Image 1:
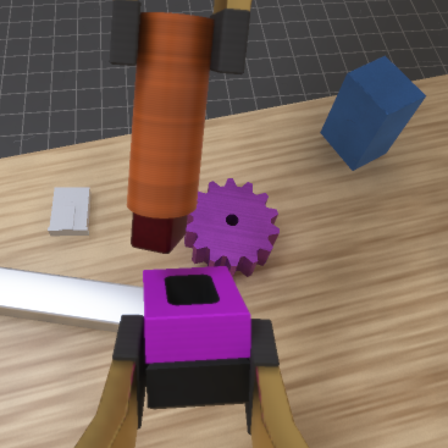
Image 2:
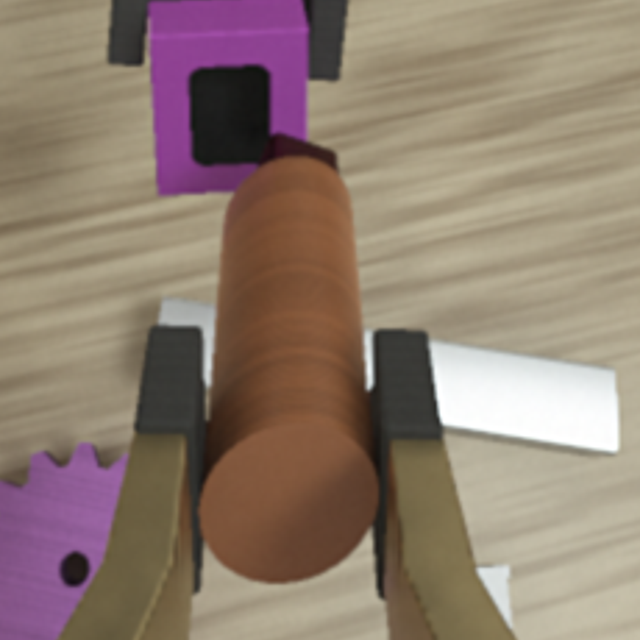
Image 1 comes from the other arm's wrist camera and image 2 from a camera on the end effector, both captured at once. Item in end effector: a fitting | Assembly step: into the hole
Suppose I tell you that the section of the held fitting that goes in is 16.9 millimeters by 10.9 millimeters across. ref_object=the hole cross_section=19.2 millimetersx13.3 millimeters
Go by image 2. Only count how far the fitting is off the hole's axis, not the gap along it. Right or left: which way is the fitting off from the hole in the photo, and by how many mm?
Right, 7 mm
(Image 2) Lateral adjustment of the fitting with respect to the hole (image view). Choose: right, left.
Left
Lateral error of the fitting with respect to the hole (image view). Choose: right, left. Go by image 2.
Right
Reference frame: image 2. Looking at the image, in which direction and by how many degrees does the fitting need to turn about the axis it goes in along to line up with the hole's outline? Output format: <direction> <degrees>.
counterclockwise 21.2
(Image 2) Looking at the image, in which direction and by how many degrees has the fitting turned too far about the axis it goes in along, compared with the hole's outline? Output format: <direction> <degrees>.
clockwise 21.2
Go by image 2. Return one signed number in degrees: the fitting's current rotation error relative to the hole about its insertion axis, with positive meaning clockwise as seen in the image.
21.2
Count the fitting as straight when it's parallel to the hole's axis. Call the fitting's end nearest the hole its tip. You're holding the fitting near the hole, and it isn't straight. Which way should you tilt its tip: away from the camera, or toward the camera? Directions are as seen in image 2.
toward
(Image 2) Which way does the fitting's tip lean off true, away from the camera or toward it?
Away
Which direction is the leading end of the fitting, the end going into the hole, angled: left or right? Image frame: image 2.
right
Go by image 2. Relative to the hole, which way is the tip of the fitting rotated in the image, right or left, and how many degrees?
Right, 5.5 degrees
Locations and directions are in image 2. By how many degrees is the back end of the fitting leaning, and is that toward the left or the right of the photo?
5.5°, toward the left.
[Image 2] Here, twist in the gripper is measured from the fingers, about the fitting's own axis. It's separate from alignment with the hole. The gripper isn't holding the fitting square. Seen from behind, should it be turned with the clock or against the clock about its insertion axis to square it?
It should be turned against the clock.
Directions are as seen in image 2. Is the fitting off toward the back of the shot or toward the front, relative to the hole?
Toward the back
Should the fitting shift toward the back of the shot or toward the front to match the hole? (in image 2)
Toward the front
